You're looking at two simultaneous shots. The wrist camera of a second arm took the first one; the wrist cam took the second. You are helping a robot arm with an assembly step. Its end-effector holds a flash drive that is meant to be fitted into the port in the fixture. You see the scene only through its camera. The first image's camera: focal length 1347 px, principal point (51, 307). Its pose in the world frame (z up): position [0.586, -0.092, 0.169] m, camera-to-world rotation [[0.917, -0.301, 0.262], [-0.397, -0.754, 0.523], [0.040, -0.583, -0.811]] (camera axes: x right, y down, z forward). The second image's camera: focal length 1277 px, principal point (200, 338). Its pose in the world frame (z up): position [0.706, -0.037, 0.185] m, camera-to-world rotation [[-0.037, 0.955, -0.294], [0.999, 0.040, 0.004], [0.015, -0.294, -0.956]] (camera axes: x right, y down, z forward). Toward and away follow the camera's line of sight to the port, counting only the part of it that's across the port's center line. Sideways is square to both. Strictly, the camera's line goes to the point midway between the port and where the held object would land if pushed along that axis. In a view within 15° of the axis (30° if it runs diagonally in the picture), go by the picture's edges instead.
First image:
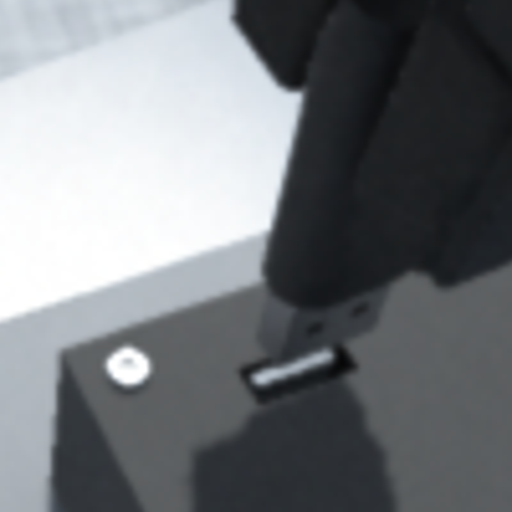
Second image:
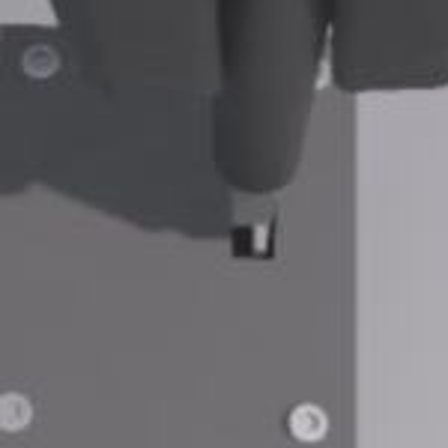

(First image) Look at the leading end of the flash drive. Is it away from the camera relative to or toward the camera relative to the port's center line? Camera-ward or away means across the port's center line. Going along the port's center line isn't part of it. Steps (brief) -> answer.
The first image: tip at (315, 334), port at (298, 369)
The second image: tip at (249, 176), port at (254, 208)
Let g be the gap along the axis, d the offset away from the first image's camera, and s the offset to the right in the first image
s ≈ 0.4 mm
In the first image it looks 3.9 mm out along the axis: 0.58 g + 0.82 d = 3.9
In the second image it looks 3.4 mm out along the axis: 0.39 g - 0.58 d - 0.71 s = 3.4
Solving: g = 8.1 mm, d = -0.9 mm
=> toward

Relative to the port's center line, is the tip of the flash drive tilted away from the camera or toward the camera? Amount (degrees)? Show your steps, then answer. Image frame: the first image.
If it were straight, the flash drive would be seen about 37° from end-on
It's seen about 36° from end-on
Its tail end leans 37 - 36 = 1° toward the camera, so its tip points away from the camera
=> away, 1 degree

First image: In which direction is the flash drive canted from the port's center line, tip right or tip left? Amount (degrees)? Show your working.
Tip at (315, 334)
30 mm back along its center line: (378, 136)
If it were straight, that would be at (385, 135)
The difference has a component of 5.5 px left
At about 11.95 px/mm, that's 5.5 / 11.95 = 0.5 mm
Its tail end leans asin(0.5 / 30) = 1° that way, so its tip points right
=> right, 1 degree

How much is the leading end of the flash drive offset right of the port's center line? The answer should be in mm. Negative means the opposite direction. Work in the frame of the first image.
0.4
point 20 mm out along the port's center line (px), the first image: (337, 256)
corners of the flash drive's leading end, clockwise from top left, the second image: (228, 127), (268, 127), (271, 226), (230, 226)
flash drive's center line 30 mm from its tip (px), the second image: (268, 29)
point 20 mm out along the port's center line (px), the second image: (264, 131)
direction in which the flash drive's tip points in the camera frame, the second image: [-0.02, 0.31, 0.95]
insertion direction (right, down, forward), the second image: [-0.02, 0.29, 0.96]
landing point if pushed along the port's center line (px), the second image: (246, 205)
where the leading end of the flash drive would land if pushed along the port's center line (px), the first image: (300, 376)
